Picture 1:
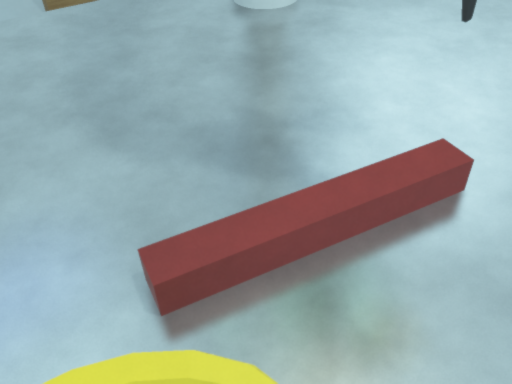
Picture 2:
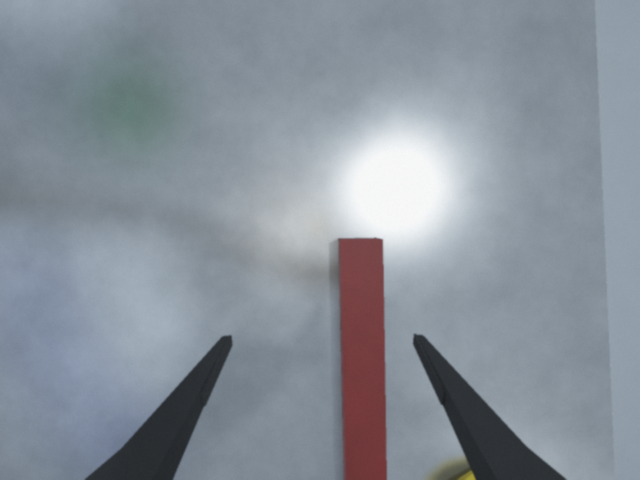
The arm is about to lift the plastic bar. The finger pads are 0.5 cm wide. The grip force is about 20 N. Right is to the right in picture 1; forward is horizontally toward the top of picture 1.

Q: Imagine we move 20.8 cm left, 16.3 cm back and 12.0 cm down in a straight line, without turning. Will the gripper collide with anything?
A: Yes.
